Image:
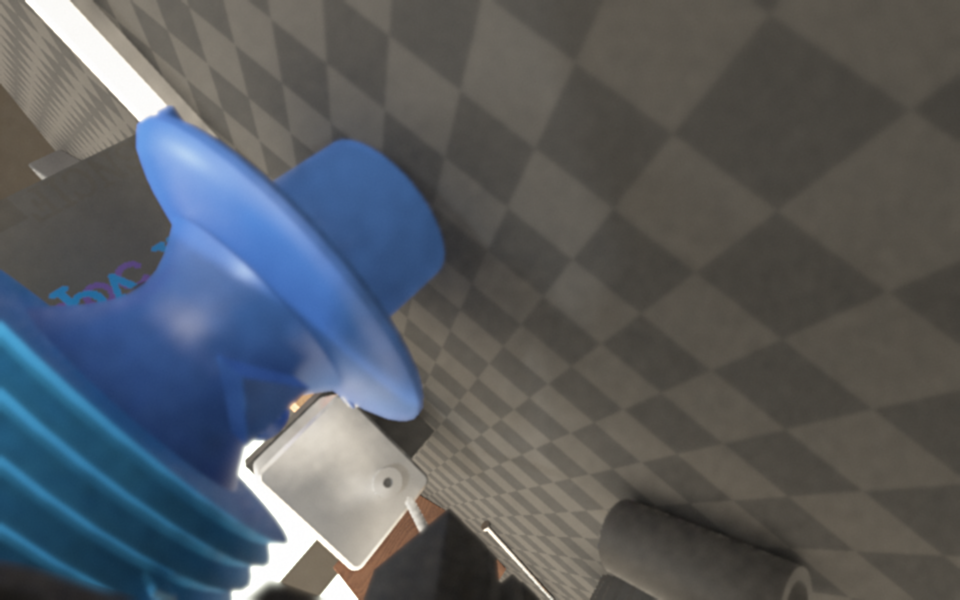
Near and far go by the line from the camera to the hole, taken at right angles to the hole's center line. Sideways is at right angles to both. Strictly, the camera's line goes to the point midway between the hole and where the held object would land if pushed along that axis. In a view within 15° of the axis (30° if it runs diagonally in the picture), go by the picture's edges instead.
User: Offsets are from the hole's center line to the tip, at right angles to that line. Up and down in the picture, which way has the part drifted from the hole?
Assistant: Down
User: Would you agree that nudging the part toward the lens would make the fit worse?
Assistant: No
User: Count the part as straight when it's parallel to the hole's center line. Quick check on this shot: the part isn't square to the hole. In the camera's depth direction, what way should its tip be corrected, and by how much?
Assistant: Toward the camera, 4°
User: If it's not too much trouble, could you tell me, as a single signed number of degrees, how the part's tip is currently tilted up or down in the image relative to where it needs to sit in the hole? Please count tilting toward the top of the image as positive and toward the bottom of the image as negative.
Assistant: +11°
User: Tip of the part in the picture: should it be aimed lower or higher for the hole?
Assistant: lower
